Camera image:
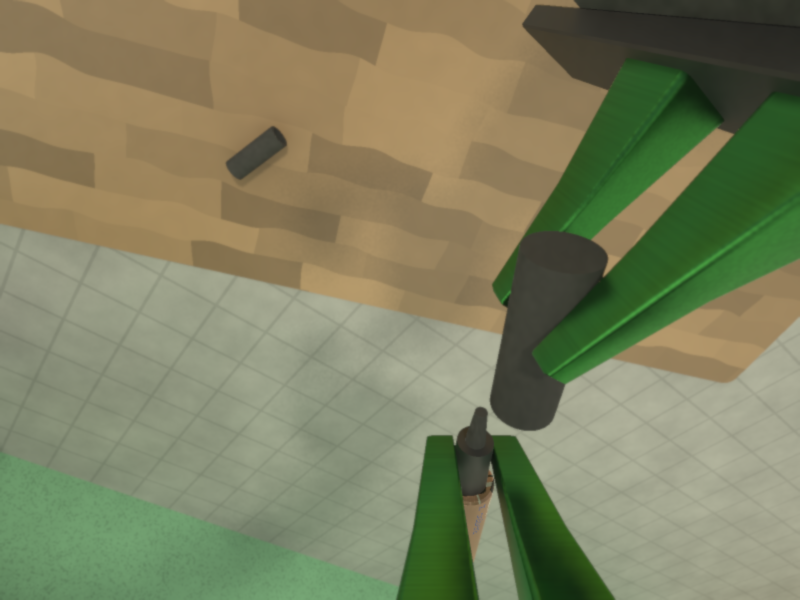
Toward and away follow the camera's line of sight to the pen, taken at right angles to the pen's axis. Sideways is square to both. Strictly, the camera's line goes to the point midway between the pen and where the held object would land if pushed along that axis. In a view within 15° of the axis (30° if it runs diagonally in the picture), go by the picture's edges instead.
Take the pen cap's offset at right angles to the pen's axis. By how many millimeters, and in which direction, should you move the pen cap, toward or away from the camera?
5.1 mm toward the camera
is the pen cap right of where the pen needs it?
yes
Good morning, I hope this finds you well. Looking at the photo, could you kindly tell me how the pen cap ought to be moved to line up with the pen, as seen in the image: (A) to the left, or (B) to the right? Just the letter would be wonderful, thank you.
A
